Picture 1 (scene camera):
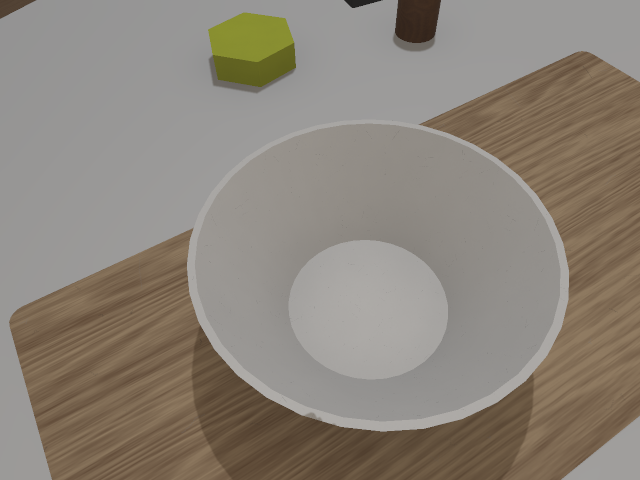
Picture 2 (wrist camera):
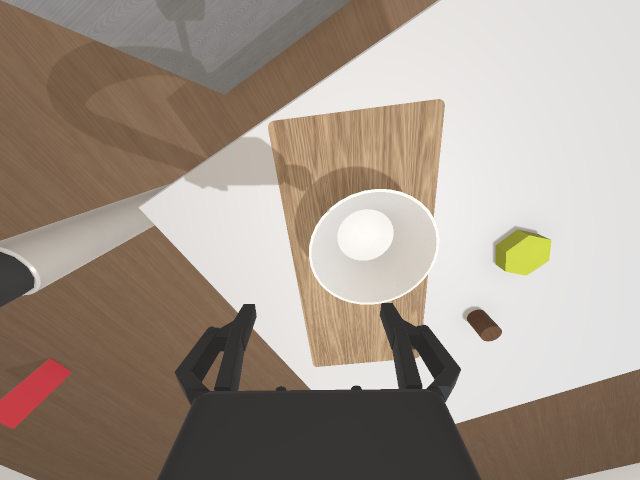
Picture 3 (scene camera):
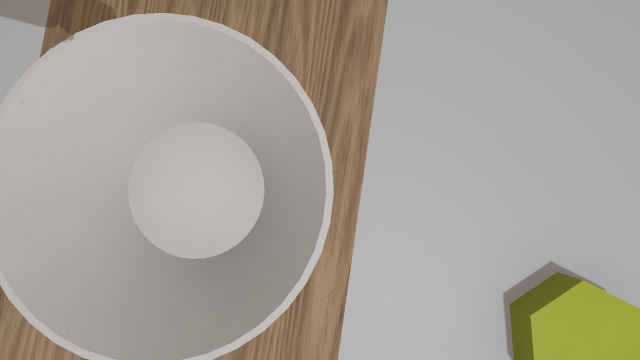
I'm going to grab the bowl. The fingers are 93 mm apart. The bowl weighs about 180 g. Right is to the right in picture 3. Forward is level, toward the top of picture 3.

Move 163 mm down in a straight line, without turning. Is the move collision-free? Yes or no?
Yes
